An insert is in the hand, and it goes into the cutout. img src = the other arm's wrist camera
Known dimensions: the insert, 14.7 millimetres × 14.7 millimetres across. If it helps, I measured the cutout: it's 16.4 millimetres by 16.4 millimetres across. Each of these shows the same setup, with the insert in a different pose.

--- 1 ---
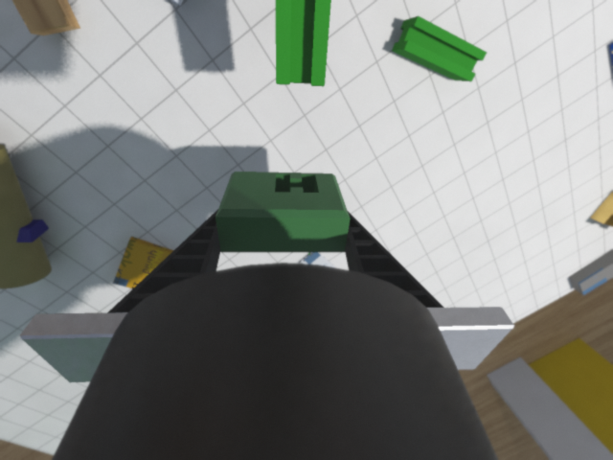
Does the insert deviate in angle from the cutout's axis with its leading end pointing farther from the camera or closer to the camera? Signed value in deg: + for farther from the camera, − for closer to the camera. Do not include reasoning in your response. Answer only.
0

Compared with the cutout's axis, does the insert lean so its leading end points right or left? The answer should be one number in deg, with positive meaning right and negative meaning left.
0

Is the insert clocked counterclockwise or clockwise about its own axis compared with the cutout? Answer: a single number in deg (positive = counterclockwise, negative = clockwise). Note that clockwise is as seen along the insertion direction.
0

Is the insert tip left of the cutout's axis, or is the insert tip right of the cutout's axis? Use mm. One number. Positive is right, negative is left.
0.0

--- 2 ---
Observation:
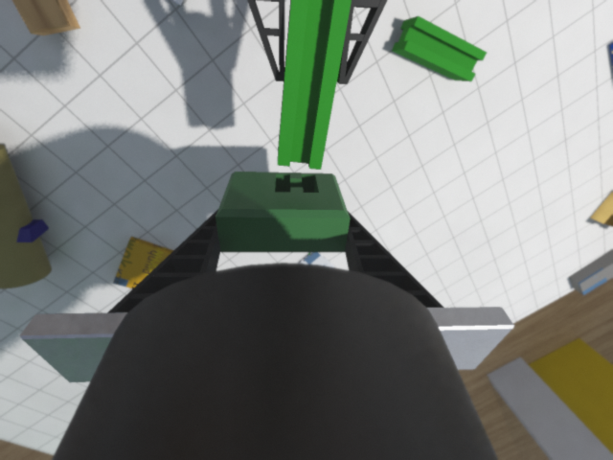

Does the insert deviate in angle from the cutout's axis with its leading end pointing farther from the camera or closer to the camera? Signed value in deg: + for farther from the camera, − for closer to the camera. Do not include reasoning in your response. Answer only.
0

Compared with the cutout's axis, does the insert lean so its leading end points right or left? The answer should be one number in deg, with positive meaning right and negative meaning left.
-5

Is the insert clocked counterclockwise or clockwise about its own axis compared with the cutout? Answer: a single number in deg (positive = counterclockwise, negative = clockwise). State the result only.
0

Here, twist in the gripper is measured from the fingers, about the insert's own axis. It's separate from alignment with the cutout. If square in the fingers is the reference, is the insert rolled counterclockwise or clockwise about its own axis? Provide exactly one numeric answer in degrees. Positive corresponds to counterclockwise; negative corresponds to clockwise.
0

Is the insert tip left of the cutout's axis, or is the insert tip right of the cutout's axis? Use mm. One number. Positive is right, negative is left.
0.5

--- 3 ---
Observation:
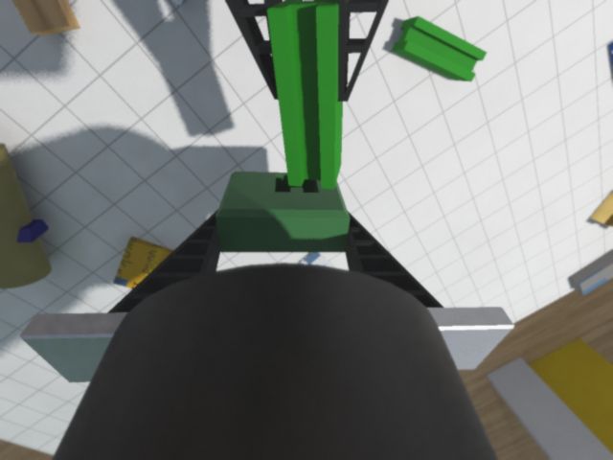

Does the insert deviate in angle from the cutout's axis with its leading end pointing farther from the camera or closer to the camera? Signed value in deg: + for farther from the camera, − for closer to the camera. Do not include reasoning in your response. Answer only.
9

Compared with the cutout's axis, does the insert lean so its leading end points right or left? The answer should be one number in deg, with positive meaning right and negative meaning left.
6

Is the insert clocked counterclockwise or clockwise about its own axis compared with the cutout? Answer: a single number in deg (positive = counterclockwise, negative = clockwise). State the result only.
-17

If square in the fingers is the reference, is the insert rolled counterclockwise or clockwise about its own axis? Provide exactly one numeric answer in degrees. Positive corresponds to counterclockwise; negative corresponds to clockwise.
0

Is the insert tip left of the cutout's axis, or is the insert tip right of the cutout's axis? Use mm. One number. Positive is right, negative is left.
6.9

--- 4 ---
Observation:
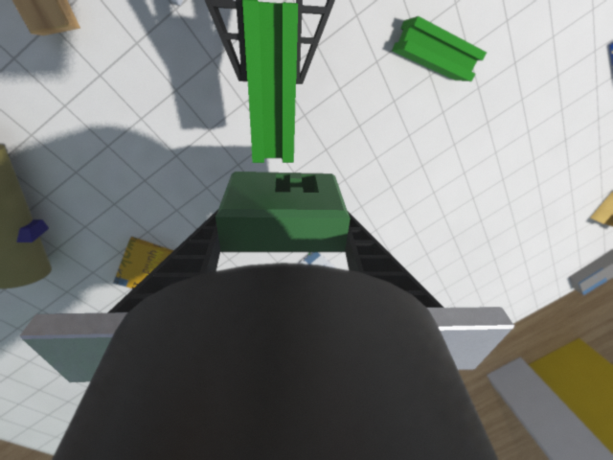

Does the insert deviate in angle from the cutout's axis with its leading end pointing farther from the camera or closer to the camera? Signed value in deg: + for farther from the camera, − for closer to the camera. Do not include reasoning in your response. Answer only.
0

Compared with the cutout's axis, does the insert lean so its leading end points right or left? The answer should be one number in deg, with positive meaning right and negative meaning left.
0

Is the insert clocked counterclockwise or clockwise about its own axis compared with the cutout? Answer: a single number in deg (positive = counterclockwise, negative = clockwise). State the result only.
4

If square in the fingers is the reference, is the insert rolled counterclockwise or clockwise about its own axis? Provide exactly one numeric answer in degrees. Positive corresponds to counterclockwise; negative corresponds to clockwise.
4

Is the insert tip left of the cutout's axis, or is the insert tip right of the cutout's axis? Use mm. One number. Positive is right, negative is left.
-9.1

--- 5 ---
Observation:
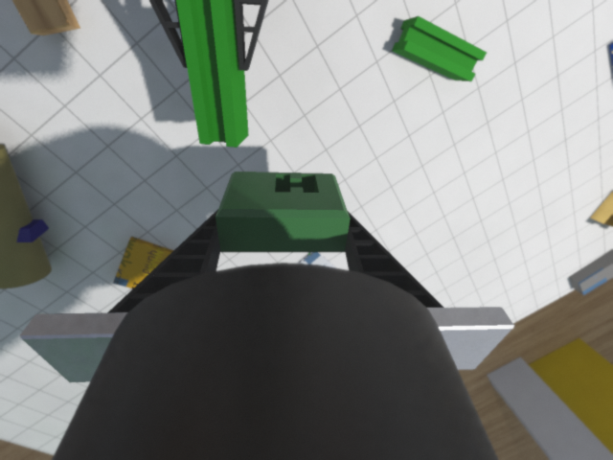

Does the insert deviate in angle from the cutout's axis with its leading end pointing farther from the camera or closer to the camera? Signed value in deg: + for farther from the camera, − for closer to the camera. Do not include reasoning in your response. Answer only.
0

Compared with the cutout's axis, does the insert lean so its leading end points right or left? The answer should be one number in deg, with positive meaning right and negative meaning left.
0

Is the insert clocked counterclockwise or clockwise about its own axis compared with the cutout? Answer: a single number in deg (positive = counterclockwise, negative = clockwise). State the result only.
-11

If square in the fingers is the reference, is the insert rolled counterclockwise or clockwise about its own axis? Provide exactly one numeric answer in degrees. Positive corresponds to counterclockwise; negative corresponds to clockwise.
-11

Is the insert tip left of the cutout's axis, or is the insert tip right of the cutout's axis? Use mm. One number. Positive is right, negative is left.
-27.0

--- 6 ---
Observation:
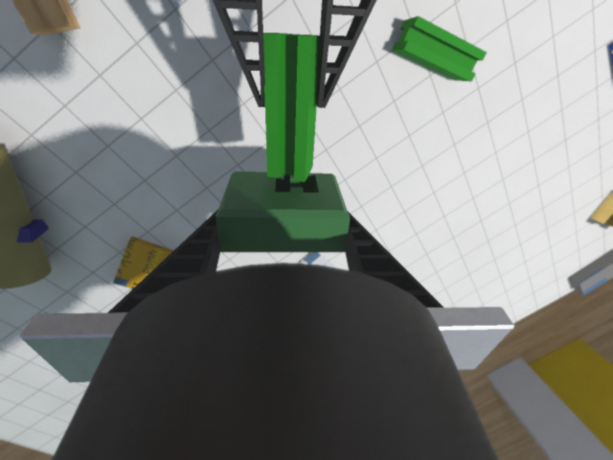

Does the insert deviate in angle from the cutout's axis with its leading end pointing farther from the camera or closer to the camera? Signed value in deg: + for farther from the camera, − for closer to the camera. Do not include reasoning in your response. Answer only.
0

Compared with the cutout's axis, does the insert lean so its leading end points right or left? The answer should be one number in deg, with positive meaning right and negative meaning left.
0

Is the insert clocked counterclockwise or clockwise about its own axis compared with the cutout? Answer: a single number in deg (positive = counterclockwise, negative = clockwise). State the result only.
-16

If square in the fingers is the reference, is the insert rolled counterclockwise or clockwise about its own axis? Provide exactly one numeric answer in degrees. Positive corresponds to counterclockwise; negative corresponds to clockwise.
-20

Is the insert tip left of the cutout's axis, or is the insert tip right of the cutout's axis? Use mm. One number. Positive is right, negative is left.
-2.2

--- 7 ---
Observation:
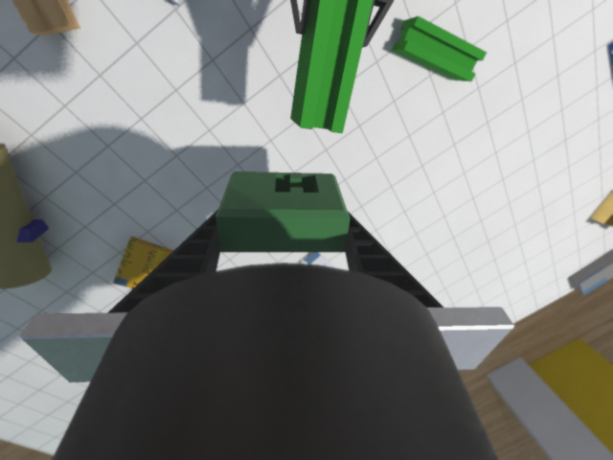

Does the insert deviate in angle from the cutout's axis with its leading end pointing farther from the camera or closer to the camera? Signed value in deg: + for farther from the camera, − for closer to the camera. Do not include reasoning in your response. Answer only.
-6

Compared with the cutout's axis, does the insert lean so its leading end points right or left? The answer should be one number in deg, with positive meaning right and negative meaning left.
-7

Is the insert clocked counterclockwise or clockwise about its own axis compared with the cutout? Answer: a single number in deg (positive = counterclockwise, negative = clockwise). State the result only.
11

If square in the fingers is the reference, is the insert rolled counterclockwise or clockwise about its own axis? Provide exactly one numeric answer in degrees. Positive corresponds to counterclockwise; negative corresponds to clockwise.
11

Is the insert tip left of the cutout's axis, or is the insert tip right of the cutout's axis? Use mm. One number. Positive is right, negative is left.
6.0

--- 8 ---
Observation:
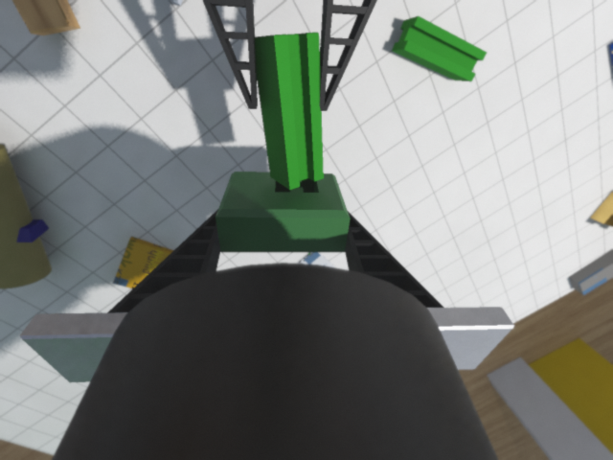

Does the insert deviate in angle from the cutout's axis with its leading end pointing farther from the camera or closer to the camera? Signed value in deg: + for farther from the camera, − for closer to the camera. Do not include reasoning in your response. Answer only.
-1

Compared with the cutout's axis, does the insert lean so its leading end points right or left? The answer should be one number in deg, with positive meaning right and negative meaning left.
6

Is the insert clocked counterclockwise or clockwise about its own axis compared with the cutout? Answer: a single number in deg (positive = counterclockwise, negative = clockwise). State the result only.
30

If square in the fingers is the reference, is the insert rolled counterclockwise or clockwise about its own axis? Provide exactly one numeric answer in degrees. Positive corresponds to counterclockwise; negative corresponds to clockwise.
28

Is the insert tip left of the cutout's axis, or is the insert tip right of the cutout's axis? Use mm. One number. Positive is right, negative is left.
0.1
